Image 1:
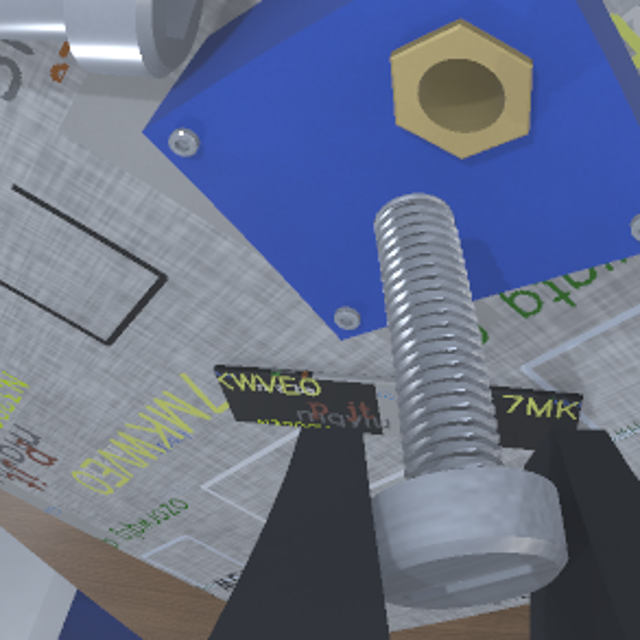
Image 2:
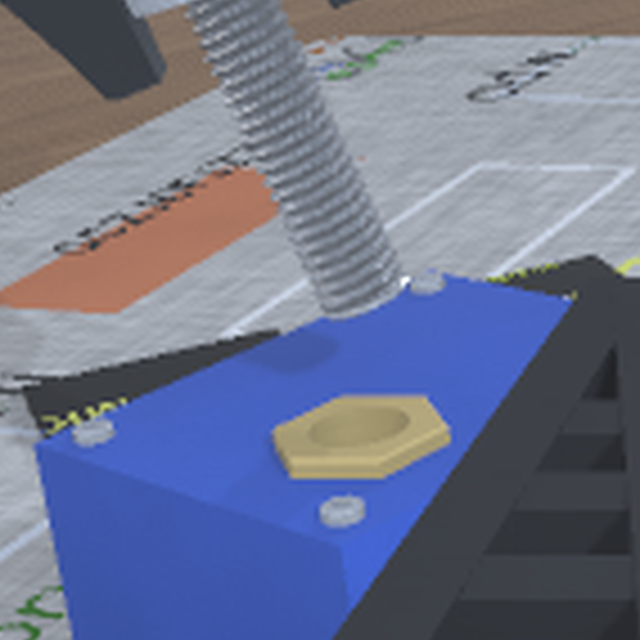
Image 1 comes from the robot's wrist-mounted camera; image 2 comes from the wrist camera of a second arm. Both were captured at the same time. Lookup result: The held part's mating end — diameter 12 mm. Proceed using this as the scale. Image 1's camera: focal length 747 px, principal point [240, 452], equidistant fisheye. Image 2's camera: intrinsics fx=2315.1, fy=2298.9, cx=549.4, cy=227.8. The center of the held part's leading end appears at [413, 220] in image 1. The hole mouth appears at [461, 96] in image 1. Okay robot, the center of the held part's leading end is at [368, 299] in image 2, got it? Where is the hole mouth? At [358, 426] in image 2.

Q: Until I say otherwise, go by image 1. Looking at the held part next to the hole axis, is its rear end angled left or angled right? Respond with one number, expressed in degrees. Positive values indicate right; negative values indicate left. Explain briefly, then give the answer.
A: Leading end at [413, 220]
50 mm back along its center line: [464, 554]
If it were straight, that would be at [345, 530]
The difference has a component of 123.4 px right
At about 9.23 px/mm, that's 123.4 / 9.23 = 13.4 mm
Its rear end leans asin(13.4 / 50) = 16° that way, so its leading end points left
Answer: 16

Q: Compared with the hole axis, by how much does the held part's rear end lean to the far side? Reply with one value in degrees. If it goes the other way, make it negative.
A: 4

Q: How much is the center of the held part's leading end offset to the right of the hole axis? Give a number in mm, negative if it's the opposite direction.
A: -3.8

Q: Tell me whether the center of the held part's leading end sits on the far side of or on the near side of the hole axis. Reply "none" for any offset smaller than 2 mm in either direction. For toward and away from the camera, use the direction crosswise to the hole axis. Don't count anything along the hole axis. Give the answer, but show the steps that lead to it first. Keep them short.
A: Image 1: leading end at [413, 220], hole at [461, 96]
Image 2: leading end at [368, 299], hole at [358, 426]
Let g be the gap along the axis, d the offset away from image 1's camera, and s the offset to the right in image 1
s ≈ -3.8 mm
In image 1 it looks 18.9 mm out along the axis: 0.51 g + 0.86 d + 0.03 s = 18.9
In image 2 it looks 15.7 mm out along the axis: 0.93 g + 0.38 d - 0.01 s = 15.7
Solving: g = 10.3 mm, d = 16.0 mm
Answer: Far side
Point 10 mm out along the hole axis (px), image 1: [456, 134]
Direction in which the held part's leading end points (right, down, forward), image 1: [0.01, -0.89, 0.46]
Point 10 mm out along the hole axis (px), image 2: [347, 350]
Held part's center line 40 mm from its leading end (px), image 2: [235, 13]
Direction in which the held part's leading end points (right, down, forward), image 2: [0.38, 0.89, 0.26]
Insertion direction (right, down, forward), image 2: [0.11, 0.94, 0.31]
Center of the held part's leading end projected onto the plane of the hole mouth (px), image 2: [379, 375]
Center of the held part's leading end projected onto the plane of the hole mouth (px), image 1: [421, 178]

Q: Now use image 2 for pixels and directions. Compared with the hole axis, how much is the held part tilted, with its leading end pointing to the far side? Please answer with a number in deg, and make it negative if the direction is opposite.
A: -4
